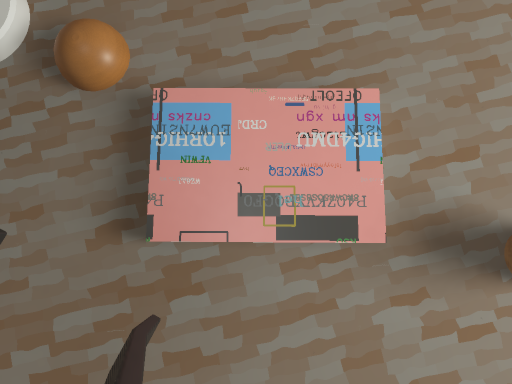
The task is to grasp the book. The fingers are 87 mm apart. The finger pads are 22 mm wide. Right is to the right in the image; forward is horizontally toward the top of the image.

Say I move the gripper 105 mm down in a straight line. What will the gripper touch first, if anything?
The table
